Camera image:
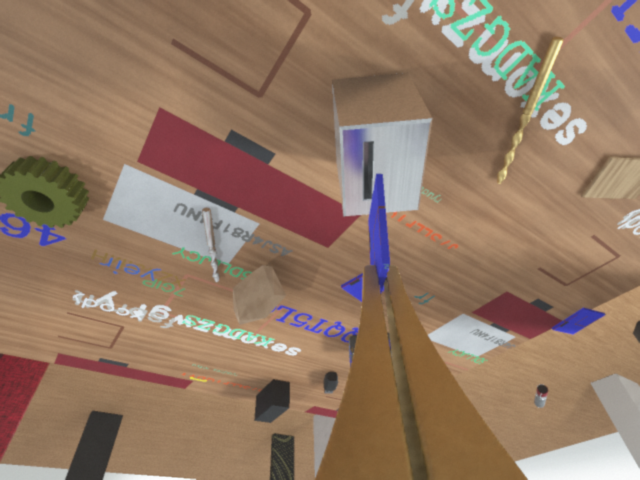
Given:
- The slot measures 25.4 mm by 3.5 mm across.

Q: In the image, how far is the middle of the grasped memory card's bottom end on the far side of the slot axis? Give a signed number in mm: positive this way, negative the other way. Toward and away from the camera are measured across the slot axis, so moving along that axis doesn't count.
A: -1

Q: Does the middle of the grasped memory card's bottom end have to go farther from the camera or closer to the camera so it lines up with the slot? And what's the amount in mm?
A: farther, 1 mm

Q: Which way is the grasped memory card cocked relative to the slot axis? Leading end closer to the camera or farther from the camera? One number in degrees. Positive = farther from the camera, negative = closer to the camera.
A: -9

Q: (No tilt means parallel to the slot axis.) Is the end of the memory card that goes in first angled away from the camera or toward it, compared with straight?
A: toward

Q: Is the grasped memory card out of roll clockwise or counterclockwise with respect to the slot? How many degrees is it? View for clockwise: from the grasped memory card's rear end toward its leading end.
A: clockwise, 4°

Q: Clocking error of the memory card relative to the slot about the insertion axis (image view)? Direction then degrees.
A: CW 4 deg

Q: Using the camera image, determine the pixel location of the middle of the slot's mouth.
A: (368, 172)

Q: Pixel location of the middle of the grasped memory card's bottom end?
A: (374, 198)

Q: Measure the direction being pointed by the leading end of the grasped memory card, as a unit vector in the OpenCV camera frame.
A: [0.03, -0.83, 0.55]

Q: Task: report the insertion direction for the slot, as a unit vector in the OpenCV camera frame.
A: [-0.06, -0.71, 0.70]

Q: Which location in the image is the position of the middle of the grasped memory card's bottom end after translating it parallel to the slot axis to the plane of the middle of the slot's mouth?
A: (368, 170)

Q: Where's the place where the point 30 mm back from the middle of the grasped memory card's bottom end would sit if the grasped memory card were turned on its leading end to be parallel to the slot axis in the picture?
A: (390, 267)

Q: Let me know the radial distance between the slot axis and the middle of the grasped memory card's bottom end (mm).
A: 1 mm
